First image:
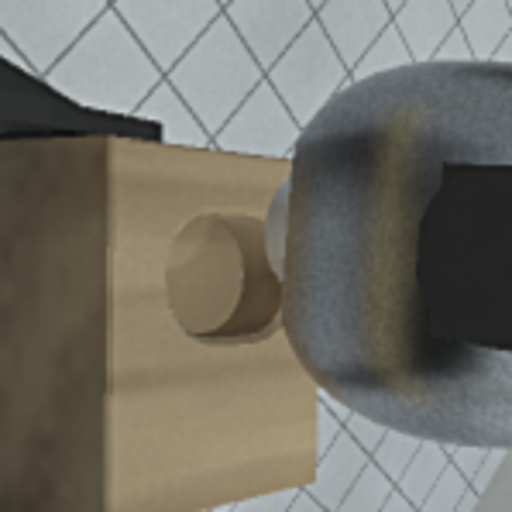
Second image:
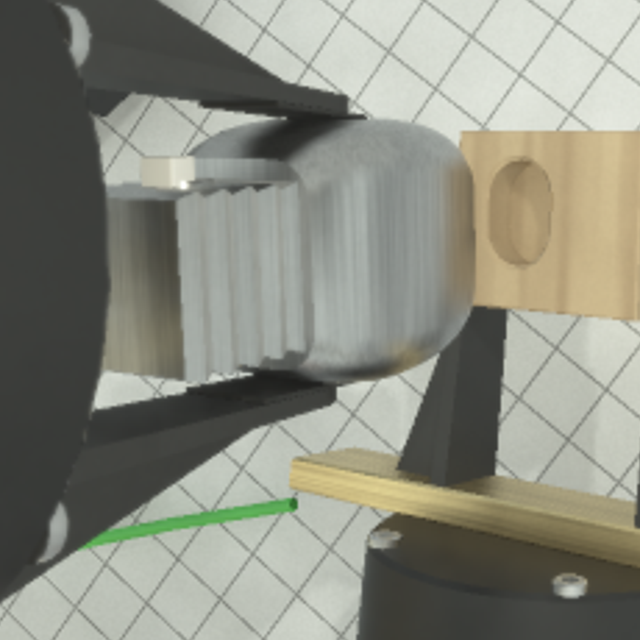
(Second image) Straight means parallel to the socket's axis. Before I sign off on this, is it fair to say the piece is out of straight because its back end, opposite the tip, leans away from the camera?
No
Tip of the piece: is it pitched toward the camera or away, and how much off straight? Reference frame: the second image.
Away, 4.8°
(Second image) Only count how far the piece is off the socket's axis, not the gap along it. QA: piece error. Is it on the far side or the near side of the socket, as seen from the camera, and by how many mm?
Far side, 4.5 mm
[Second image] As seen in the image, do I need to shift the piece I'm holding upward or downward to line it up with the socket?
upward
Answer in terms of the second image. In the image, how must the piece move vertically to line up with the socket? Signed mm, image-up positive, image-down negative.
+2.1 mm
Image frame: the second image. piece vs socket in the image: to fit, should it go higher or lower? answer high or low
high
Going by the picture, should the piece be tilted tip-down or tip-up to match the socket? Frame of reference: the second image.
tip-down
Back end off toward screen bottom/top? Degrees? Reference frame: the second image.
Toward screen bottom, 6.3°
